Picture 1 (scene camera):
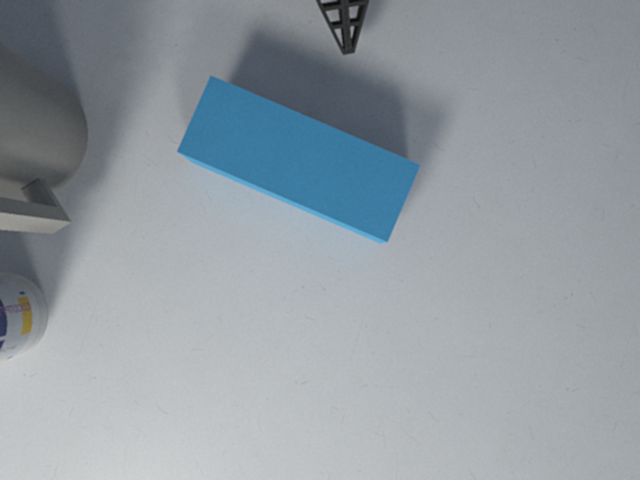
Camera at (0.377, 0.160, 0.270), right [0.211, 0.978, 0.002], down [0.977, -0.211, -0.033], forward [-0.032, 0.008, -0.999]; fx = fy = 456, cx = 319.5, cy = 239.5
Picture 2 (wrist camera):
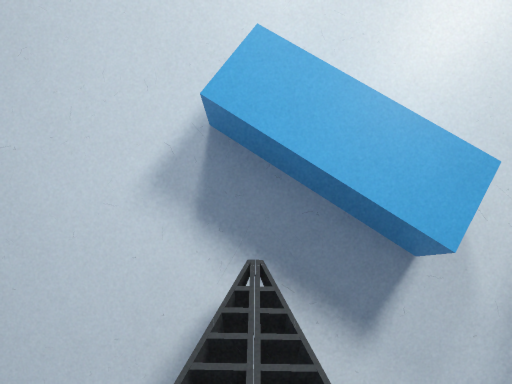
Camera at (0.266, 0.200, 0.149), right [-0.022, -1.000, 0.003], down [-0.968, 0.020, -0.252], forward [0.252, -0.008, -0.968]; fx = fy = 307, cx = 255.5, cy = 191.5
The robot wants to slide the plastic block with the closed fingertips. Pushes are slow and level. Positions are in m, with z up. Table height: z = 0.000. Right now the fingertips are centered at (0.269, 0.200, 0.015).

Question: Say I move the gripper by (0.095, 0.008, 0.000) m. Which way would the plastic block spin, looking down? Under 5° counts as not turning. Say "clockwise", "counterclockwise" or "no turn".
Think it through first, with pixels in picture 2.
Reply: The push goes from (255, 266) to (235, 70).
In picture 2, it goes mostly up.
The center of mass is at (337, 140).
The push's line passes left of the center of mass.
Pushing up, left of the center of mass, turns it clockwise.
Answer: clockwise

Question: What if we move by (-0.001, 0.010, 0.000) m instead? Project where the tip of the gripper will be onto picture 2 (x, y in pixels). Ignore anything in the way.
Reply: (231, 268)

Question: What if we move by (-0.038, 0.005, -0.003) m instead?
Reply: (245, 364)

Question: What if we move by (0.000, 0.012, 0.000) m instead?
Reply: (227, 266)
